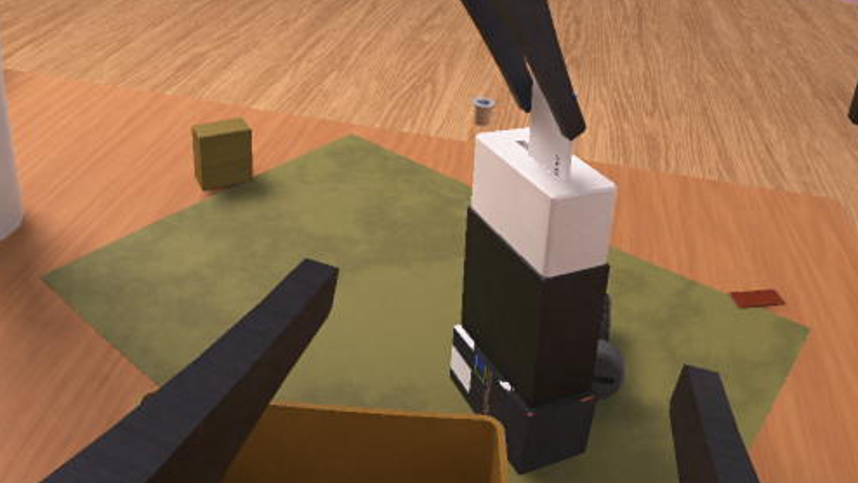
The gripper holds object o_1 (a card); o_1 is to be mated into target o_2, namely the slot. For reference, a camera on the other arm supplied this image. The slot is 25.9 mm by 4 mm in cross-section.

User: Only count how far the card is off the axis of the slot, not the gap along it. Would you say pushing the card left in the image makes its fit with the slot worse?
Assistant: No

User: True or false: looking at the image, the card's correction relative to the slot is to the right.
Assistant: False

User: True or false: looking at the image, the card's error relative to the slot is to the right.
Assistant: True

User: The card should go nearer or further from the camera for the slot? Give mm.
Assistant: Further, 18.7 mm.
